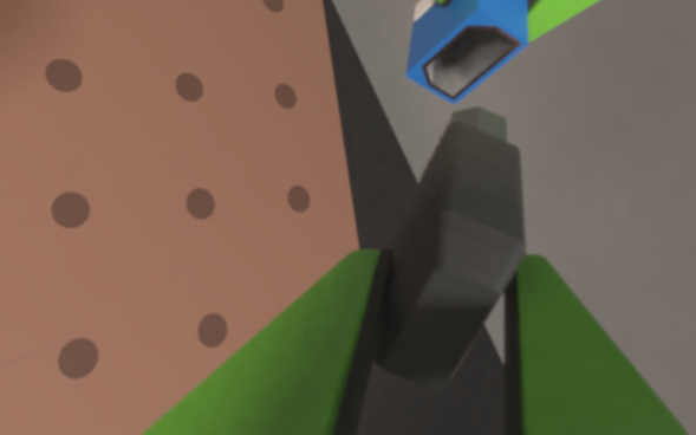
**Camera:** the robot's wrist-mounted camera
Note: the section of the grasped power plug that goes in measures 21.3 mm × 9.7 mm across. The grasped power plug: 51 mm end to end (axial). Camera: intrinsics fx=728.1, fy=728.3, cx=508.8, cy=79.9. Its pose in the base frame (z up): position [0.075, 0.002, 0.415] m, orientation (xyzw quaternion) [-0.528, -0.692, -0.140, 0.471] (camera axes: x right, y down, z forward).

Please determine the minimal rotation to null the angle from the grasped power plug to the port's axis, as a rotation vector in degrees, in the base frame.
[0, 15, 19]
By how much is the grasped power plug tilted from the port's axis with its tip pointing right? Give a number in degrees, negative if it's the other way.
1
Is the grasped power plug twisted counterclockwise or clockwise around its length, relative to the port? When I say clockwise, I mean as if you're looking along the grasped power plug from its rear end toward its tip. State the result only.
counterclockwise
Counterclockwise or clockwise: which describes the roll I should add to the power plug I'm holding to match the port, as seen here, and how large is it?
Clockwise, 15°.
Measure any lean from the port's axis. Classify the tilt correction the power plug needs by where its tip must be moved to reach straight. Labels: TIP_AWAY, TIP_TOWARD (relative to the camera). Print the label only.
TIP_TOWARD
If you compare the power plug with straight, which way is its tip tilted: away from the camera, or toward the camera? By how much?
Away from the camera, 24 degrees
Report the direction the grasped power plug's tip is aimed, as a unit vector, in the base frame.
[-0.78, 0.49, -0.38]
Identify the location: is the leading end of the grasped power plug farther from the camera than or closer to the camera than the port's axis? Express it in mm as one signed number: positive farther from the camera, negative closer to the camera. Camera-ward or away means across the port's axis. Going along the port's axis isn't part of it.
0.1
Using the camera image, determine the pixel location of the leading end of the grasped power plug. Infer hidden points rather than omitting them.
(459, 153)
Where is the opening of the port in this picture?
(465, 59)
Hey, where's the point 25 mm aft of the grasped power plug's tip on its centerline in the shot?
(451, 222)
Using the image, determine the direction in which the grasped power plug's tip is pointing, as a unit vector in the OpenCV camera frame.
[-0.01, -0.36, 0.93]
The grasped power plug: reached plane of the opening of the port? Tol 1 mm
no
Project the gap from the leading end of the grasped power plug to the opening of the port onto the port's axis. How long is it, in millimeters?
26.3 mm
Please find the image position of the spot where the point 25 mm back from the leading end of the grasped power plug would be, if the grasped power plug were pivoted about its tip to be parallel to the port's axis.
(452, 267)
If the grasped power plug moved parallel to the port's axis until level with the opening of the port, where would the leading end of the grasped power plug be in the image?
(465, 60)
